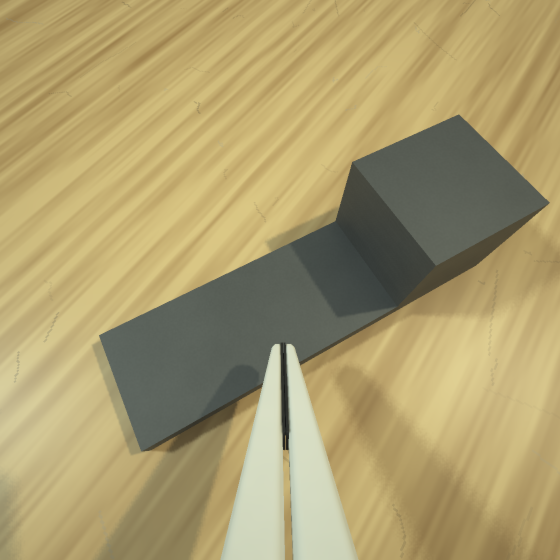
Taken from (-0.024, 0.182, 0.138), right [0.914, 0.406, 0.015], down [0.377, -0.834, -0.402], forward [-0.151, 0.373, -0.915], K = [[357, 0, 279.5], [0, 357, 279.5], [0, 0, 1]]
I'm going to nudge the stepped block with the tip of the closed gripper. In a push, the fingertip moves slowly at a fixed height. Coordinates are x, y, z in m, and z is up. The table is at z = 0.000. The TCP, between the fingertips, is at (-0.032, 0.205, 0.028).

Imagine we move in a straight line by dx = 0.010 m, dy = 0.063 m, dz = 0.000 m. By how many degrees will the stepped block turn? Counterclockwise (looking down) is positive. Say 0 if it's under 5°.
0
